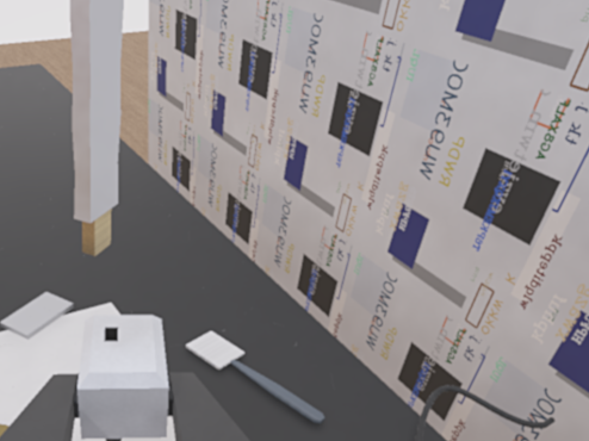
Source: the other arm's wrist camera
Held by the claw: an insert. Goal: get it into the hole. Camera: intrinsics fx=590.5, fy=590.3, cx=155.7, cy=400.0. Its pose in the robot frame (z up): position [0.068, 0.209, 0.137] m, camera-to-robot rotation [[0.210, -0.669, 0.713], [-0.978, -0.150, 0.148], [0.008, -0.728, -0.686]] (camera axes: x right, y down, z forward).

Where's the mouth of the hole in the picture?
[111, 334]
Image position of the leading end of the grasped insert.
[96, 248]
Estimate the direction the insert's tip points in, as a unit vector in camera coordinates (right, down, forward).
[-0.07, 0.75, 0.66]
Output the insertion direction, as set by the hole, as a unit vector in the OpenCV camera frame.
[-0.02, 0.81, 0.59]
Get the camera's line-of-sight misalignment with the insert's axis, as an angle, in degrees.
63°
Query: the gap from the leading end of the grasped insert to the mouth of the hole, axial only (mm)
23.8 mm
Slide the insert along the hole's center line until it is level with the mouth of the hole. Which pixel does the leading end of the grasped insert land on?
[101, 351]
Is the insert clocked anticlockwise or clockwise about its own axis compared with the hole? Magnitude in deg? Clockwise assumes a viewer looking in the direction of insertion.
clockwise, 28°
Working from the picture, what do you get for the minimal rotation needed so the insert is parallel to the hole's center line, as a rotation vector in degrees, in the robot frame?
[-4, 4, 0]
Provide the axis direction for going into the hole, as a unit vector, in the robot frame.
[-0.12, -0.02, -0.99]
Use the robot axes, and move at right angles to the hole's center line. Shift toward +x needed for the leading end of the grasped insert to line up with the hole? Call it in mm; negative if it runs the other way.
7.8
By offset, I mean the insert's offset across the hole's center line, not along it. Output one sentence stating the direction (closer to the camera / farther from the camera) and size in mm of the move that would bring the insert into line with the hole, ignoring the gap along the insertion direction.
Move it 7.5 mm farther from the camera.
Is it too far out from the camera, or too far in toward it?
Too far in toward the camera, 7.5 mm.
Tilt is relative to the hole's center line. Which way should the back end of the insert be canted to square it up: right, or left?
It should be canted left.
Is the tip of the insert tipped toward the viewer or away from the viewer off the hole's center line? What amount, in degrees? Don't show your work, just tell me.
away, 5°
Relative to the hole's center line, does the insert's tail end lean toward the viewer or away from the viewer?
toward
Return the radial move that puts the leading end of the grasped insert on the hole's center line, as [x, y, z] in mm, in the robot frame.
[7.8, -0.1, -1.0]
